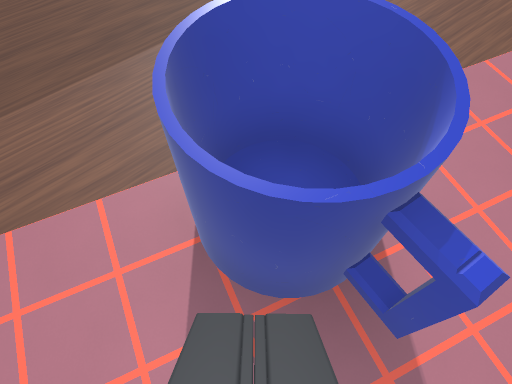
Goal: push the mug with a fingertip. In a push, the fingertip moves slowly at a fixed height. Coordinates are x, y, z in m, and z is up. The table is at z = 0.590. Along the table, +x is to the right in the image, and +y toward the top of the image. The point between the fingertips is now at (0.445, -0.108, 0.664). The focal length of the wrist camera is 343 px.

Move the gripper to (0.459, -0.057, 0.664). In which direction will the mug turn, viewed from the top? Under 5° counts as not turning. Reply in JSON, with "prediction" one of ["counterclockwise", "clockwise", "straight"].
{"prediction": "straight"}

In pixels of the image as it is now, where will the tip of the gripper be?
(305, 151)

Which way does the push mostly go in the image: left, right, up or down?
up

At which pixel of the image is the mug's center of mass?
(300, 177)
